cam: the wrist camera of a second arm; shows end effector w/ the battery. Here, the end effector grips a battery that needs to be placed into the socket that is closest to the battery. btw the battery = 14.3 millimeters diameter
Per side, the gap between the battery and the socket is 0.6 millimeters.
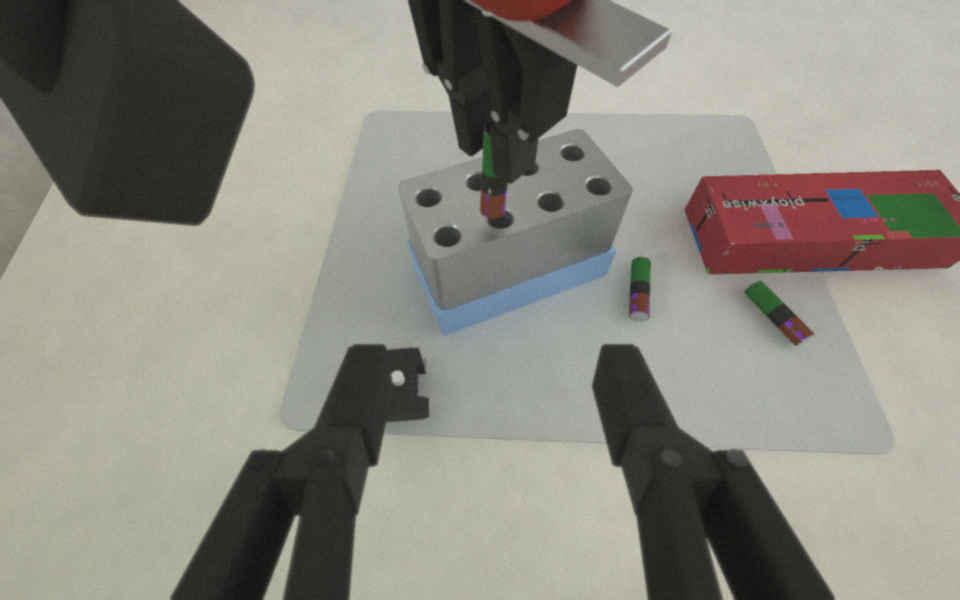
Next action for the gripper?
Tilt the battery's top 3° left and 7° closer to the camera, pivoting on its tip. Move the battery 4.7 mm right and 4.4 mm farther from the camera. Then push it straight in.
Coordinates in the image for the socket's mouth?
(500, 217)
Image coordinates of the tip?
(492, 210)
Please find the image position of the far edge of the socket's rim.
(500, 208)
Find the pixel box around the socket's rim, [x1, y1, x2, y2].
[487, 208, 513, 227]
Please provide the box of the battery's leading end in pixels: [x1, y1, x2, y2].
[479, 202, 504, 219]
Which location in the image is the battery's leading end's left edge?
(479, 209)
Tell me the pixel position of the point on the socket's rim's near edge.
(500, 227)
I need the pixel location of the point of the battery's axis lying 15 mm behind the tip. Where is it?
(494, 189)
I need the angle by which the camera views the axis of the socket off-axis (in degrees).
42
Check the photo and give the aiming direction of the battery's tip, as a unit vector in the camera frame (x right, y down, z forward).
[-0.04, 0.62, 0.78]
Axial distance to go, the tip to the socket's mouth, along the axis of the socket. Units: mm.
10.7 mm
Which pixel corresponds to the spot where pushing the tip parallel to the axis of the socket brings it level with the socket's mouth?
(492, 223)
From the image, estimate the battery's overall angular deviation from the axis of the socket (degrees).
7
